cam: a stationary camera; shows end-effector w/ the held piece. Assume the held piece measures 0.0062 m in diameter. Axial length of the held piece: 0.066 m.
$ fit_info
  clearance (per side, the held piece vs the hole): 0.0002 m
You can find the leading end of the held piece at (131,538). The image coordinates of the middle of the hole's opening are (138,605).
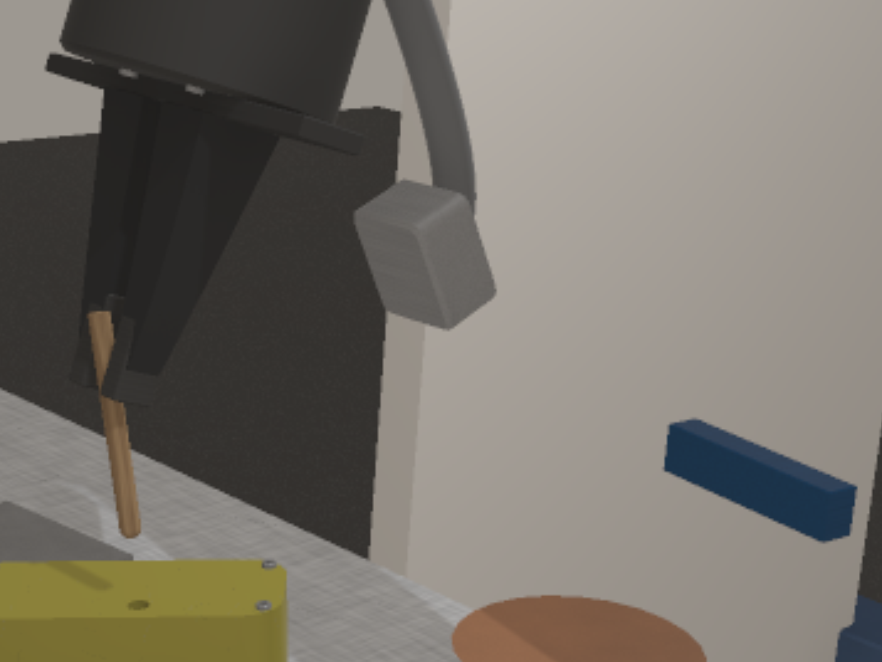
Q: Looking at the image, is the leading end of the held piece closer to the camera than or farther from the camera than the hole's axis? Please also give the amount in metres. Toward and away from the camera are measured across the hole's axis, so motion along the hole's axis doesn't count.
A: farther, 0.0021 m

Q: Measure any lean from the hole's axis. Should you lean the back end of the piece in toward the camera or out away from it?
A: toward

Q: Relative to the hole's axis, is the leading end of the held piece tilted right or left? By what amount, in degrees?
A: right, 6 degrees

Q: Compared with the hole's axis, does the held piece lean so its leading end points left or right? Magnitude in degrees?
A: right, 6 degrees

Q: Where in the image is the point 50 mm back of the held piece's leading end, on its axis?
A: (106,367)

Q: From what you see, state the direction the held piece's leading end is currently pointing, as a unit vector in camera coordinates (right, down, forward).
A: [0.11, 0.98, 0.14]

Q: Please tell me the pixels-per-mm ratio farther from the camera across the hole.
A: 1.4

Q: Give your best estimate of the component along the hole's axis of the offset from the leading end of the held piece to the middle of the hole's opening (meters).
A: 0.0199 m

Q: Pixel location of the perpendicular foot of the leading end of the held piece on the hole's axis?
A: (135,541)

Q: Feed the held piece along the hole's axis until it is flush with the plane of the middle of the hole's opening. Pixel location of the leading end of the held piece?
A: (134,602)

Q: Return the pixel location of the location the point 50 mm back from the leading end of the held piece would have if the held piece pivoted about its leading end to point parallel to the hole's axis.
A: (125,372)
